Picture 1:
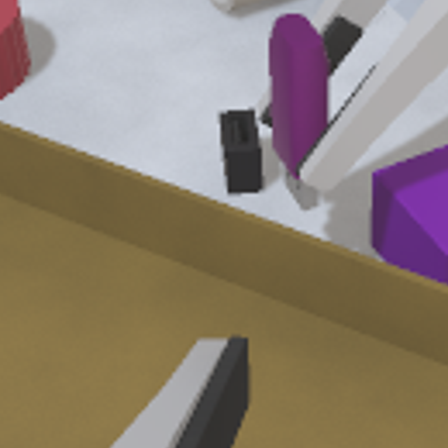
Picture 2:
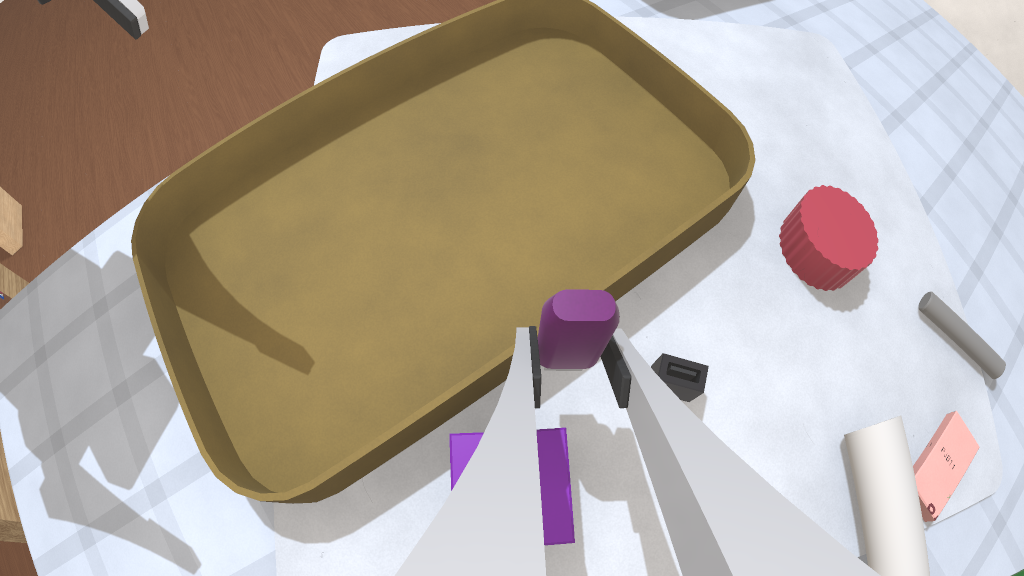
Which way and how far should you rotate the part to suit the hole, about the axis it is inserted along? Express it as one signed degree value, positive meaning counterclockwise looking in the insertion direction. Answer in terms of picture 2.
-16°
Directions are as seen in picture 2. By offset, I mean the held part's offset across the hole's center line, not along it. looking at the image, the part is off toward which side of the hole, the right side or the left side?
the left side
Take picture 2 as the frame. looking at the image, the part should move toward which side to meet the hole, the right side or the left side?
the right side
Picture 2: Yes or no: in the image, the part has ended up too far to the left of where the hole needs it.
Yes
